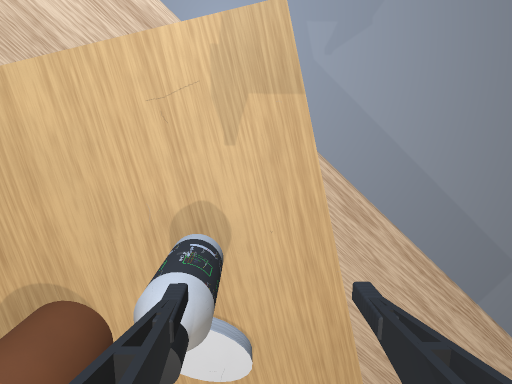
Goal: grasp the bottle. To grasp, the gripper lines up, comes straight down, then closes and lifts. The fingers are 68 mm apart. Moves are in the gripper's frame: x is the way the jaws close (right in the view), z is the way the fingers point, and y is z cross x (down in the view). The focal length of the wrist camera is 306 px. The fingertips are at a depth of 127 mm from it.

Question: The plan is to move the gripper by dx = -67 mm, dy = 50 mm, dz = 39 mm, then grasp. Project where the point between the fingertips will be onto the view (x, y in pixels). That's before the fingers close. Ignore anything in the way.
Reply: [144, 341]

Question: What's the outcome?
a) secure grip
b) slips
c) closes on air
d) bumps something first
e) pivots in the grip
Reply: a
